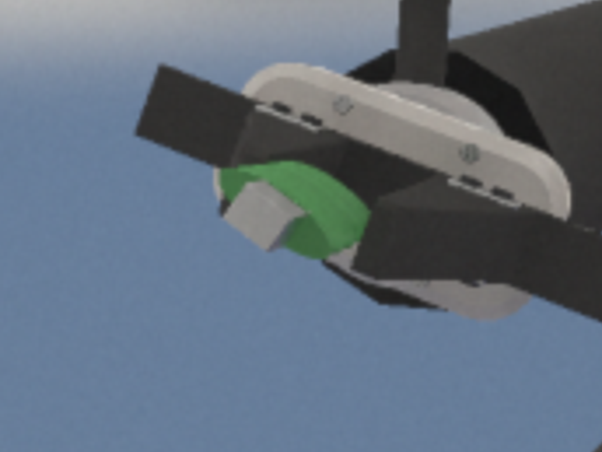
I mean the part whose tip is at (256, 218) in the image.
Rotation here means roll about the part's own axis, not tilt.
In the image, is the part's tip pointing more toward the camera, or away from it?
toward

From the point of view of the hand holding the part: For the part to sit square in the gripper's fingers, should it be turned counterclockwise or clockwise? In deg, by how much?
15° clockwise

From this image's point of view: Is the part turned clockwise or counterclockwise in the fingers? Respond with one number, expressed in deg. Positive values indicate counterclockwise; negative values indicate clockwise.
-15

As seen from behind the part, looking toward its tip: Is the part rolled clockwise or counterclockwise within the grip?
counterclockwise
